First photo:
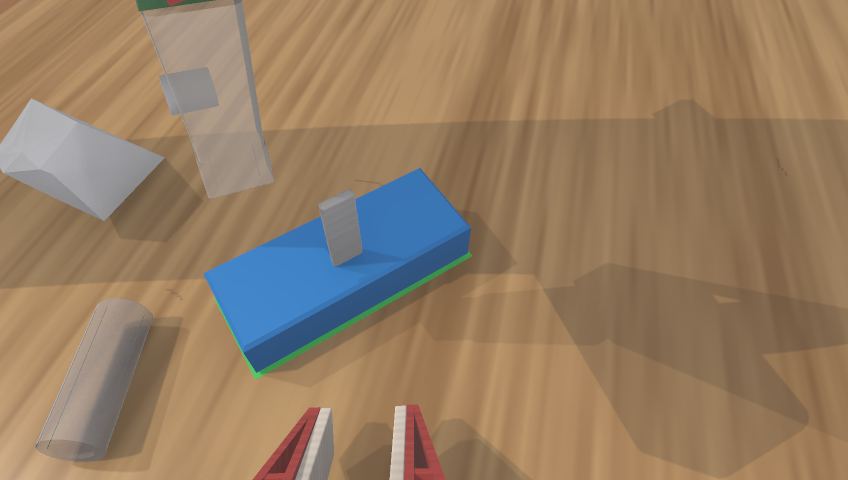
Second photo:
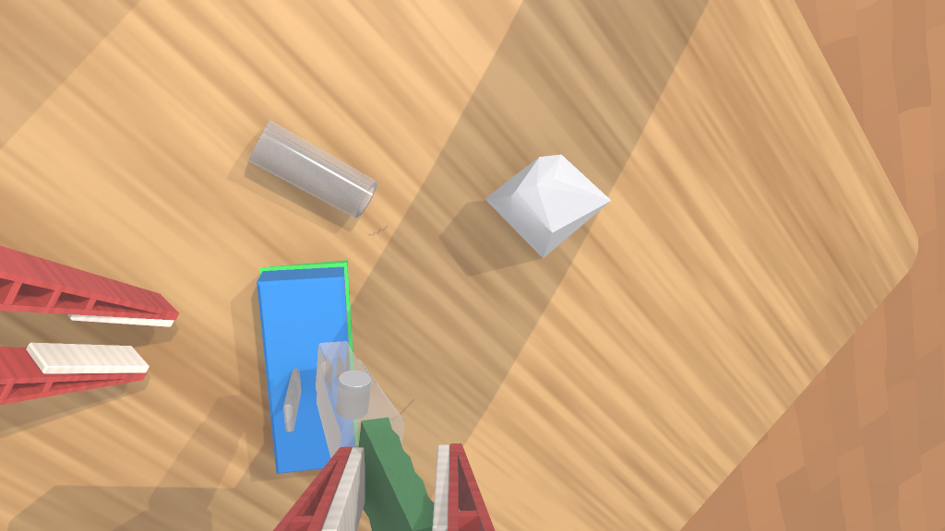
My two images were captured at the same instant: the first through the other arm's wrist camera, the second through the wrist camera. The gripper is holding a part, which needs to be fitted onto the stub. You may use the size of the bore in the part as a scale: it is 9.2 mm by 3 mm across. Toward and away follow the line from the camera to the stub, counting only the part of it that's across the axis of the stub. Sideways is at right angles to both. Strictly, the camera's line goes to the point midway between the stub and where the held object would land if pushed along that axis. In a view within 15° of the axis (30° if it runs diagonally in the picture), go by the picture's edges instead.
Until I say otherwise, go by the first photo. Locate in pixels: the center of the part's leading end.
(239, 182)

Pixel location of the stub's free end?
(336, 197)

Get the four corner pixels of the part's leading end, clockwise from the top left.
(203, 181), (266, 165), (275, 182), (209, 200)

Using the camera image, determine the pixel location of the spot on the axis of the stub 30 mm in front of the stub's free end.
(315, 93)

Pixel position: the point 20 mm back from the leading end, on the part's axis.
(215, 96)

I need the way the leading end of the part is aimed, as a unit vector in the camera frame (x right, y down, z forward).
[0.00, 0.77, 0.64]

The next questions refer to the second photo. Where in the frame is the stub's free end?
(288, 419)

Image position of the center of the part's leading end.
(331, 364)

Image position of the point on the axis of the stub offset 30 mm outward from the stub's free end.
(274, 484)

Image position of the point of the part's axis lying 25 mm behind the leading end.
(355, 417)

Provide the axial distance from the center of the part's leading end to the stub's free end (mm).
3.3 mm

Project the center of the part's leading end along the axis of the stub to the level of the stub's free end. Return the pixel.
(331, 359)

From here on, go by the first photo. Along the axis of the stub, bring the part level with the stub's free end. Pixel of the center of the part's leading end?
(243, 191)

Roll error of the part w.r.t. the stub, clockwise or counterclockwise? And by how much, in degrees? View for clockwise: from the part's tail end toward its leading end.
clockwise, 7°

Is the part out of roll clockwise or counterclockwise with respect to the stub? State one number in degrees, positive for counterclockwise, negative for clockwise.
-7

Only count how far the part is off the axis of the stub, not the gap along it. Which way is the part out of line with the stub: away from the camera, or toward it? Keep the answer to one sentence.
It is out of line away from the camera.

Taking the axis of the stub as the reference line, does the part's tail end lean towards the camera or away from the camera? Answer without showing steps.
away

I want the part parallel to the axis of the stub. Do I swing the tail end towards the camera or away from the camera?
towards

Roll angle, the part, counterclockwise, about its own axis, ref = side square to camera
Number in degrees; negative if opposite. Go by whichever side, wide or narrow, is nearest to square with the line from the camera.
4

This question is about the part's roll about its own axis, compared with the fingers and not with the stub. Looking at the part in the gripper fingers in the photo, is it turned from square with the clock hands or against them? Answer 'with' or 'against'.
with

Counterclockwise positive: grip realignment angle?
+10°
